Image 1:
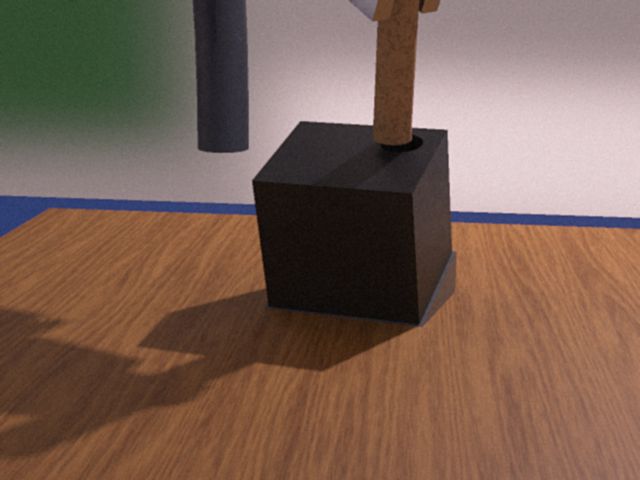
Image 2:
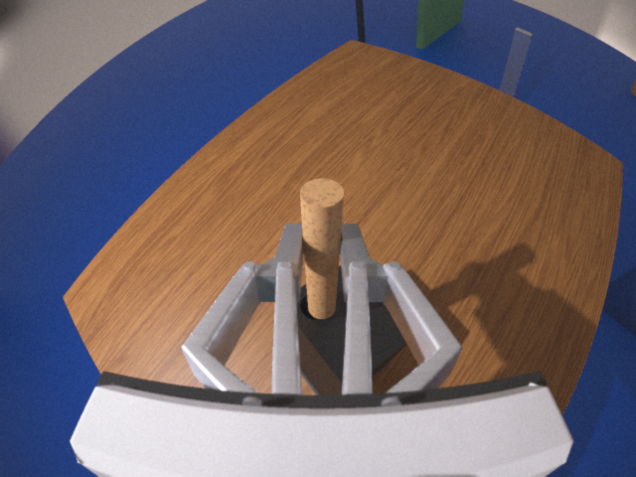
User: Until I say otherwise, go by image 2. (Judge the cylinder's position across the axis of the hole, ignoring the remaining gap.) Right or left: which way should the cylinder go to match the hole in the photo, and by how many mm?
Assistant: Left, 4.6 mm

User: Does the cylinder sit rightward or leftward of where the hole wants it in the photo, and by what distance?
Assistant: Rightward, 4.6 mm

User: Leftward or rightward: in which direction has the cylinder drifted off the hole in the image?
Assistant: Rightward

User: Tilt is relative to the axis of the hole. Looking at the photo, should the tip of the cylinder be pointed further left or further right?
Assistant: It should be pointed further left.

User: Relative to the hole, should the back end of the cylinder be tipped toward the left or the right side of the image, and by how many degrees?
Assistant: Toward the right side, 8 degrees

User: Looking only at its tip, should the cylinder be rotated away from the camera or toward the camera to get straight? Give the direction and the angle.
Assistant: Toward the camera, 2°

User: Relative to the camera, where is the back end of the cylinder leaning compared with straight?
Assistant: Toward the camera
